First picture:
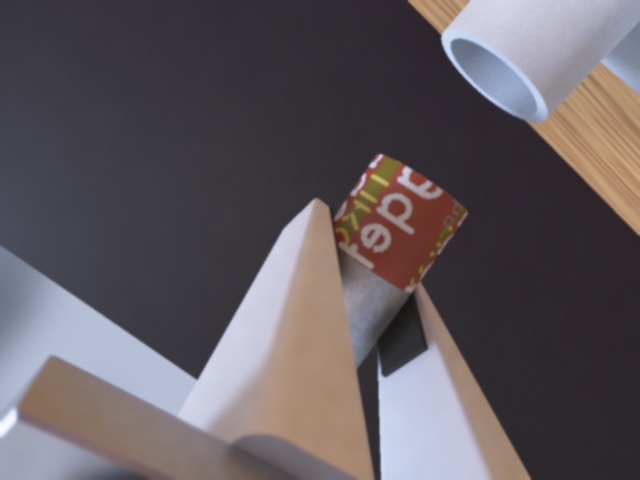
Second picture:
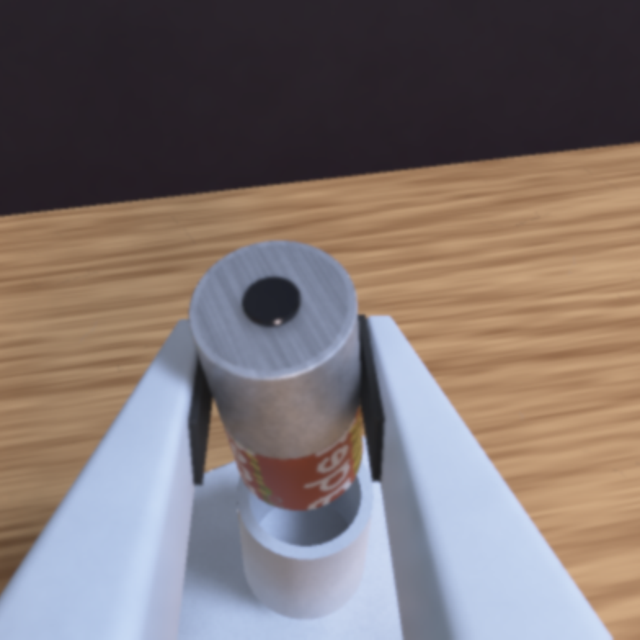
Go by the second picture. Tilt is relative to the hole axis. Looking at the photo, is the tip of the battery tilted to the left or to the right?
To the right.
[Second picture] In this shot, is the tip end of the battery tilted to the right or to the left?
It's tilted to the right.
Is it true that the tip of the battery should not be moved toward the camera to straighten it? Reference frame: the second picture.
No
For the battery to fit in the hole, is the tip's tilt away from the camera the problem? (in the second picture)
Yes
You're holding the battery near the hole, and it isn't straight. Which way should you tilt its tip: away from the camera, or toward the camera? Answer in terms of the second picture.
toward
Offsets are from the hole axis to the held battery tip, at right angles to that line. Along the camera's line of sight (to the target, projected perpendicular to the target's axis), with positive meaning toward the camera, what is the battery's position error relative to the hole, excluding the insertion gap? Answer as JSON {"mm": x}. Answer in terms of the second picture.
{"mm": 7.4}
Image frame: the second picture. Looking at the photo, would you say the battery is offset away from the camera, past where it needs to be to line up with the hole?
No
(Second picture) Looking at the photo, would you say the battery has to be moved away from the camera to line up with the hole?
Yes
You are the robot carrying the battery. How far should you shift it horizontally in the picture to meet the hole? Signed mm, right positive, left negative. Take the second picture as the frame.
+1.4 mm
